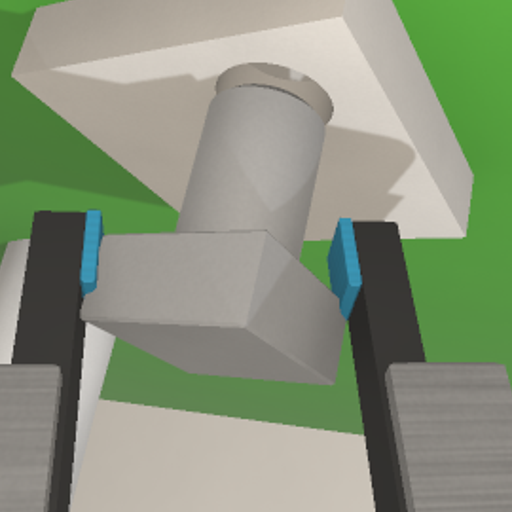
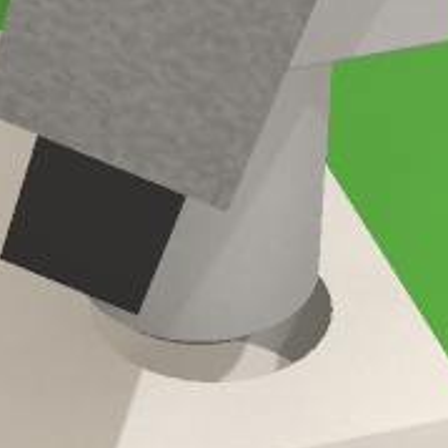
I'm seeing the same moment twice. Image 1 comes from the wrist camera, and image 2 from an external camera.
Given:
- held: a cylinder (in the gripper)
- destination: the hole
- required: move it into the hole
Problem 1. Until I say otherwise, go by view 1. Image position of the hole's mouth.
[274, 101]
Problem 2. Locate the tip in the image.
[269, 113]
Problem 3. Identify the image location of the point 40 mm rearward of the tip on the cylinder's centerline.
[220, 320]
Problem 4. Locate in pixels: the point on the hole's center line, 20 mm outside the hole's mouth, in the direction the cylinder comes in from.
[251, 199]
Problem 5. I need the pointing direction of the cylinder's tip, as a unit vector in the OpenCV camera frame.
[0.19, -0.93, 0.32]
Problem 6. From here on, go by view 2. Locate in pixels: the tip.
[197, 283]
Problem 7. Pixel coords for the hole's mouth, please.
[210, 305]
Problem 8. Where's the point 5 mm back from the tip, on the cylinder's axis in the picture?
[198, 238]
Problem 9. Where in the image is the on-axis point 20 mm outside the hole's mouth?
[217, 117]
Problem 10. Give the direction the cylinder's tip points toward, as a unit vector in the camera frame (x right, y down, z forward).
[0.02, 0.74, 0.67]
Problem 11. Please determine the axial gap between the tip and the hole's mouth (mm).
2 mm
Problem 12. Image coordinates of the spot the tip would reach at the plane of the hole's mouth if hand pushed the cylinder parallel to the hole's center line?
[196, 299]
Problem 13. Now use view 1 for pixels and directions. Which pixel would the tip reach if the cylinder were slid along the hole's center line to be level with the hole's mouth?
[271, 105]
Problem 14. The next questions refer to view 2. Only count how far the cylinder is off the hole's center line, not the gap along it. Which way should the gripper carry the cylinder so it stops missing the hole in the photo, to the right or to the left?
It should carry it to the right.
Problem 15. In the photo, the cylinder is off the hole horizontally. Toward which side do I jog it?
The right side
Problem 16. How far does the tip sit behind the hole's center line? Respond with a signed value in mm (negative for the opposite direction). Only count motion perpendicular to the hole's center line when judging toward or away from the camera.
1
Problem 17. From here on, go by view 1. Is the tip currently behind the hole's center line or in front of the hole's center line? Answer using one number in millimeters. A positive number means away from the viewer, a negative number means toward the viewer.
1
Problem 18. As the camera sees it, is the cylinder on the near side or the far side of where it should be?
the far side
